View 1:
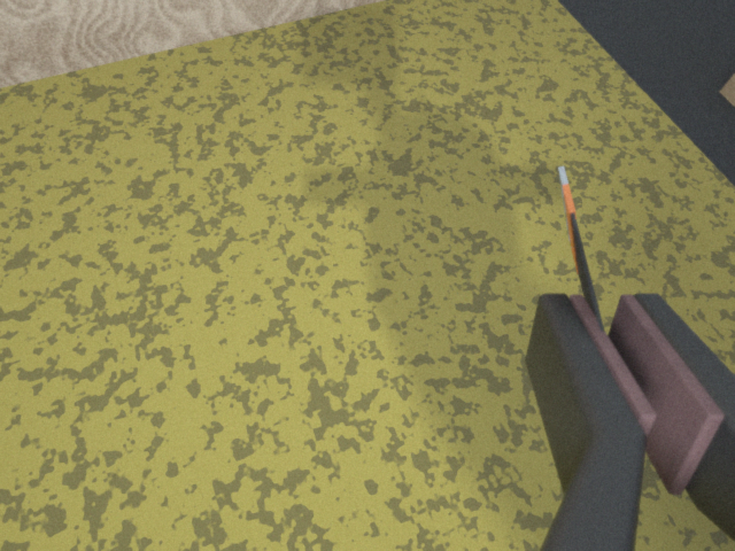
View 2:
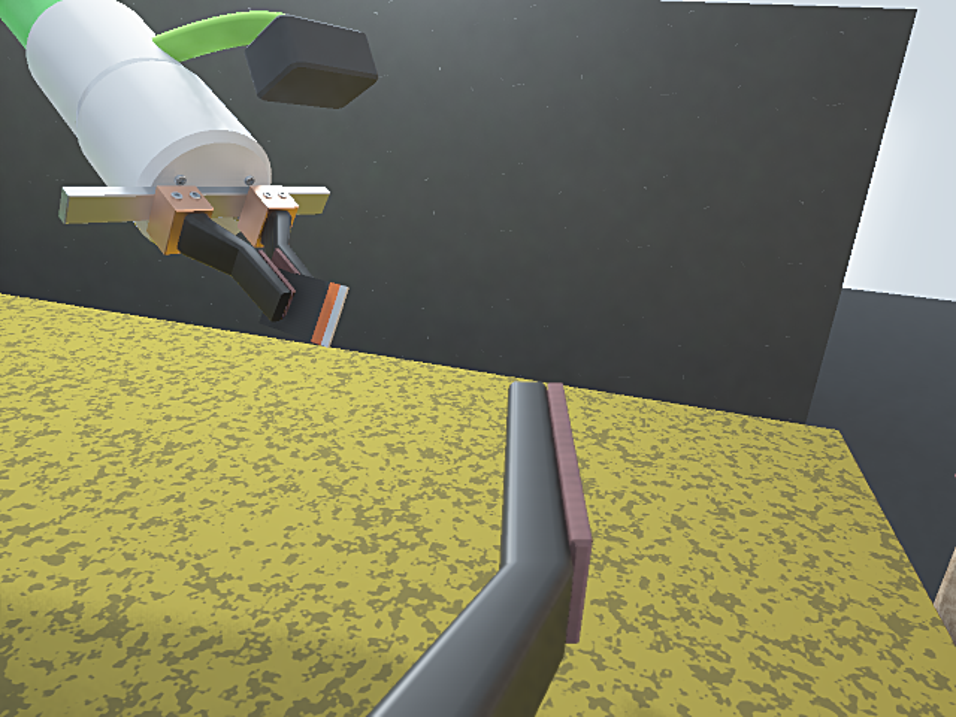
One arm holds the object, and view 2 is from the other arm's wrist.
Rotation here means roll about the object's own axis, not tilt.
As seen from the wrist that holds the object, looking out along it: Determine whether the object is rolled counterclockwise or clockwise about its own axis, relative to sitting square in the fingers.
Counterclockwise
